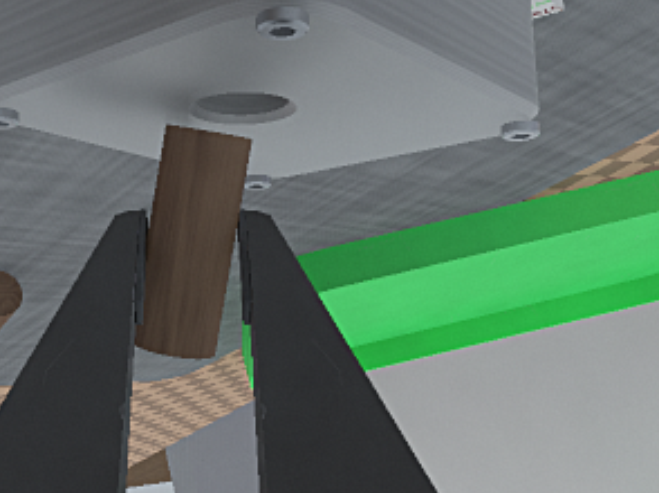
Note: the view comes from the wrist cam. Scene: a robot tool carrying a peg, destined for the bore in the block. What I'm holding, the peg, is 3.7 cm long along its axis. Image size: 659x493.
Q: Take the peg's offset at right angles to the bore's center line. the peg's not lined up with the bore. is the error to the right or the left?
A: to the left
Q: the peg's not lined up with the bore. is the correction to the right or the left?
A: to the right
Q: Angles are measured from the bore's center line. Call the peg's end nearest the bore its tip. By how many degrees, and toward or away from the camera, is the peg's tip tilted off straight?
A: 14.1 degrees, toward the camera.
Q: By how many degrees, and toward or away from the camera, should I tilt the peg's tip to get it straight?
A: 14.1 degrees, away from the camera.
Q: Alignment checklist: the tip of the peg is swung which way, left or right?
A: right
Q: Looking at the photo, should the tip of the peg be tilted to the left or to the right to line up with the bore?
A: To the left.
